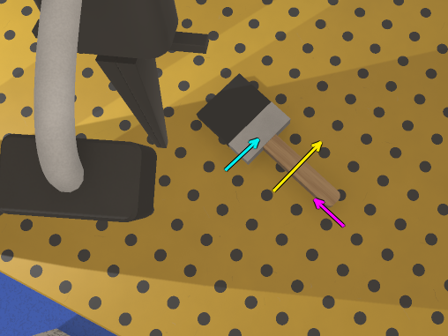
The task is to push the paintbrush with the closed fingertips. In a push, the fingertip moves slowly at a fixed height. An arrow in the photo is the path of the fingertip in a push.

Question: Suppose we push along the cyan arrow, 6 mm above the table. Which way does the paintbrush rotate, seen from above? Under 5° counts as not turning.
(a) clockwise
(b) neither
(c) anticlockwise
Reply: b
